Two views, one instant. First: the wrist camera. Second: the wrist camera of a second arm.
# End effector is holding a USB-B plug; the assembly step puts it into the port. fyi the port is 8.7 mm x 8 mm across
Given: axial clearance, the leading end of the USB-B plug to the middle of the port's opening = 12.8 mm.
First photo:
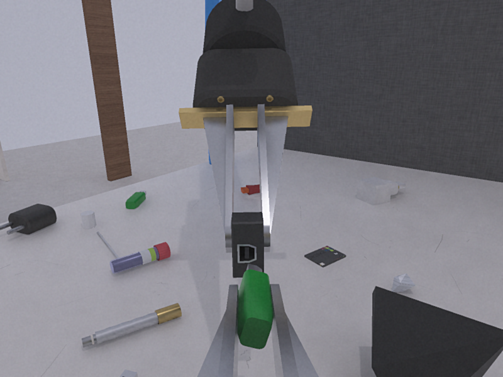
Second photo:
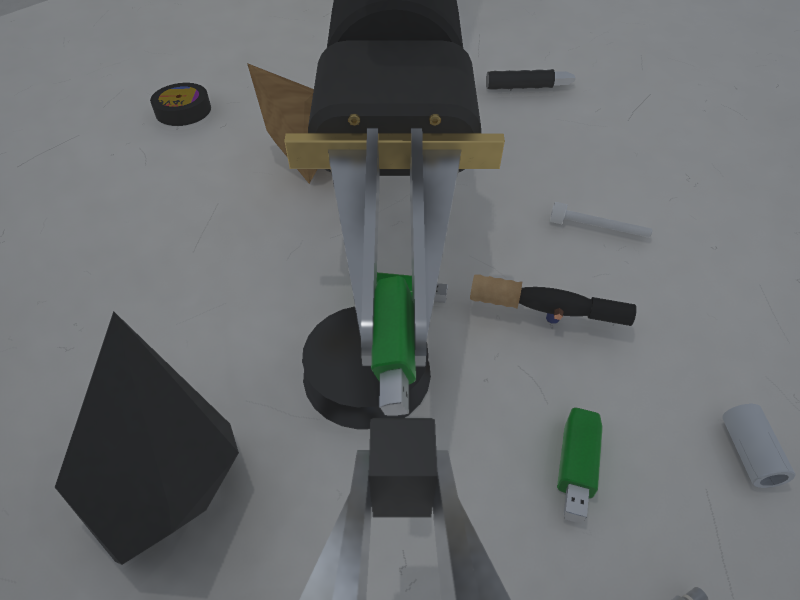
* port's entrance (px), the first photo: (246, 253)
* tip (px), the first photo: (253, 272)
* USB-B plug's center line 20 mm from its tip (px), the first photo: (254, 293)
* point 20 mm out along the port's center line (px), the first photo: (247, 272)
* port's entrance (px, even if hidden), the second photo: (404, 444)
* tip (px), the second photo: (393, 410)
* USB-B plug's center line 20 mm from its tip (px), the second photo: (393, 354)
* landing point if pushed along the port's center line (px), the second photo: (393, 450)
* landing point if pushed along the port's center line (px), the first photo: (252, 260)
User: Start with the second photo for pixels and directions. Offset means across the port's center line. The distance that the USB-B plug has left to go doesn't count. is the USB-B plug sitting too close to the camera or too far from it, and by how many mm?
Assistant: too far from the camera, 4.0 mm
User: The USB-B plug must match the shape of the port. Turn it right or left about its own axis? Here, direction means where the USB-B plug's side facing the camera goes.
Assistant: right
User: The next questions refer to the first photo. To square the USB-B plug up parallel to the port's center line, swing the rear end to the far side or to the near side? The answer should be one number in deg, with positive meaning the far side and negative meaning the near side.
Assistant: 1.0
